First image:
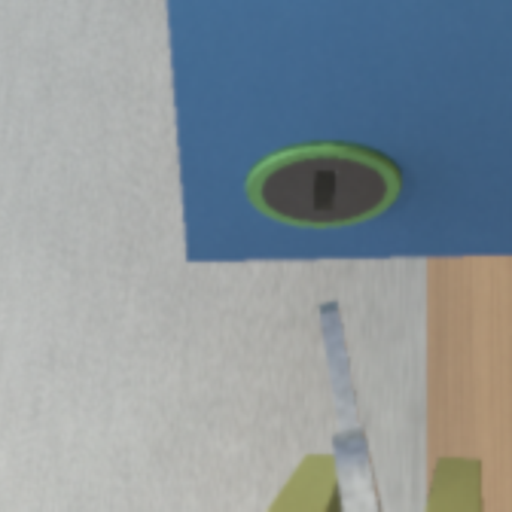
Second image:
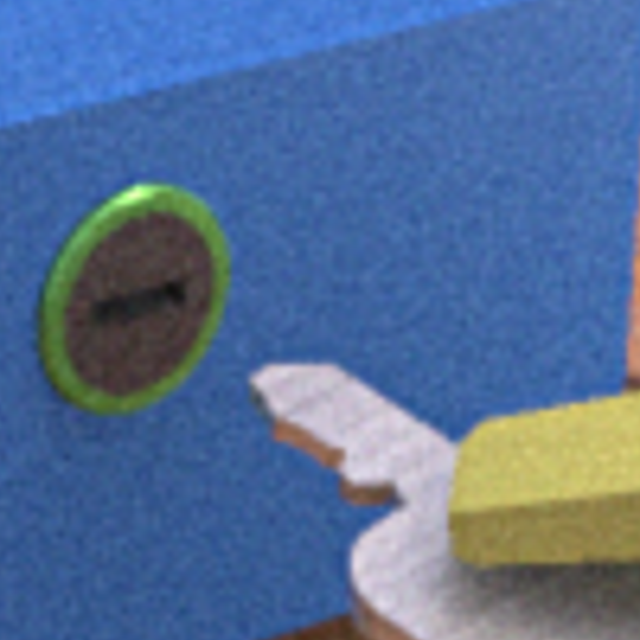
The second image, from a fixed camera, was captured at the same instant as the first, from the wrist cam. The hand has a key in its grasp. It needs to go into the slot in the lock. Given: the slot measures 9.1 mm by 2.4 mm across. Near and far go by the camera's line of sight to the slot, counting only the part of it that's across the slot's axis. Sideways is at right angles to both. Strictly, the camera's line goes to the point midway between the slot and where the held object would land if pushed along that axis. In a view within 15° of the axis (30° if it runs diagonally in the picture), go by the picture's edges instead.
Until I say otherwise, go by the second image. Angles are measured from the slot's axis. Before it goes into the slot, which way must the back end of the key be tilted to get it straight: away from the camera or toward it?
The back end must be tilted 10° toward the camera.
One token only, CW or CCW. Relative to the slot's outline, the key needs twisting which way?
CW
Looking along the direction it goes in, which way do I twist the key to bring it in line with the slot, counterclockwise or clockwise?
Twist it 8° clockwise.
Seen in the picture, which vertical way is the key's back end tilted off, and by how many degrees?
Down, 6°
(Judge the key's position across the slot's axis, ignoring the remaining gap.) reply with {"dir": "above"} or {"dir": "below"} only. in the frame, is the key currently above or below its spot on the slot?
{"dir": "below"}
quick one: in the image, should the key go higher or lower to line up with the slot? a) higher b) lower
a
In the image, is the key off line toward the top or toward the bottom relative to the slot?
Toward the bottom
